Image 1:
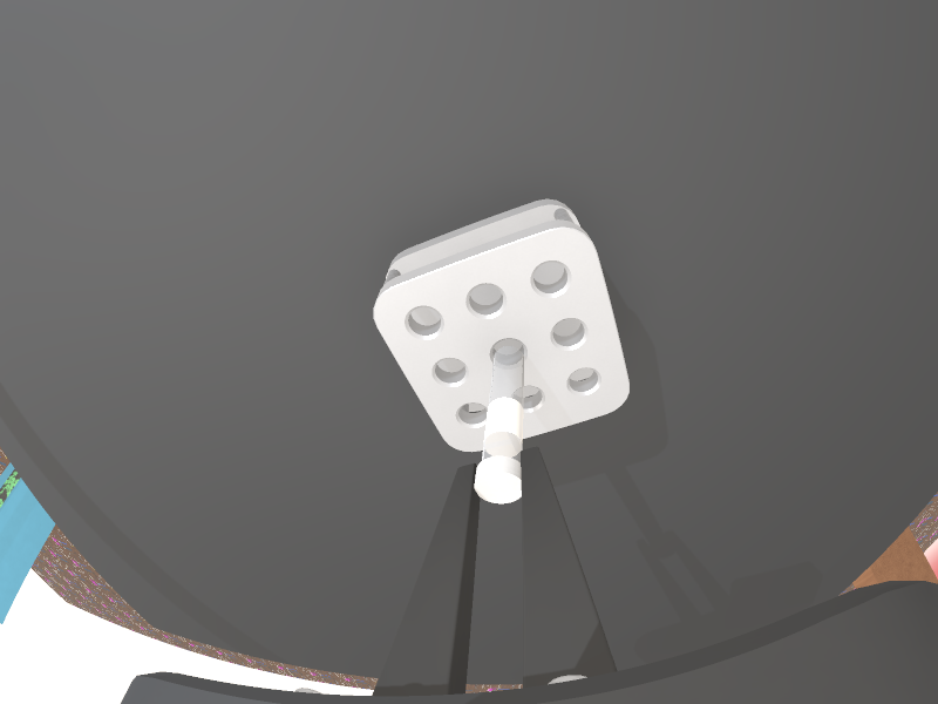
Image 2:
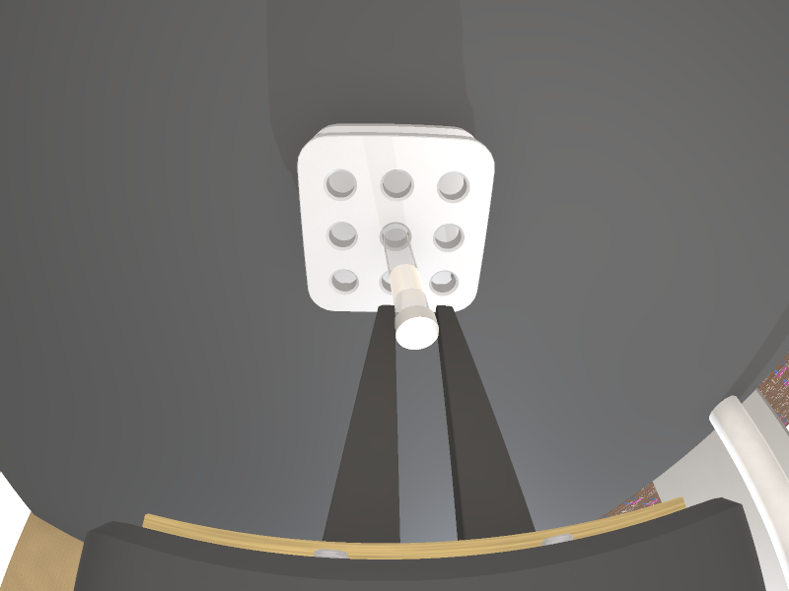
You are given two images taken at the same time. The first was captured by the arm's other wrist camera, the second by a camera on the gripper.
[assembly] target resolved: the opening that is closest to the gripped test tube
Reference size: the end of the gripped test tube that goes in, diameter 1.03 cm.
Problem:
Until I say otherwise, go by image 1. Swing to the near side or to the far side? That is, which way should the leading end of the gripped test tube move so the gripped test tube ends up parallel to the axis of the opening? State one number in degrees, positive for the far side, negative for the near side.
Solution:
-1.4
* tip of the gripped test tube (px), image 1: (509, 357)
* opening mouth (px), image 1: (508, 354)
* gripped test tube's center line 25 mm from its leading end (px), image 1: (505, 404)
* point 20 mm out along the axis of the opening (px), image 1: (512, 390)
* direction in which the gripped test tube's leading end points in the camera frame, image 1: [0.11, -0.55, 0.83]
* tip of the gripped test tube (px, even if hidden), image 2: (395, 238)
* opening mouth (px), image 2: (395, 236)
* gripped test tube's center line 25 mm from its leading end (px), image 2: (403, 272)
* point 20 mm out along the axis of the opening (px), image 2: (396, 260)
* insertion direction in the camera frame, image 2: [-0.02, -0.55, 0.84]
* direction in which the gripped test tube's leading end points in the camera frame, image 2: [-0.11, -0.59, 0.80]
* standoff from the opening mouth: 2 mm
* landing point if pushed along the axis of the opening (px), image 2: (395, 236)
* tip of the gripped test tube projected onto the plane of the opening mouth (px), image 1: (508, 354)
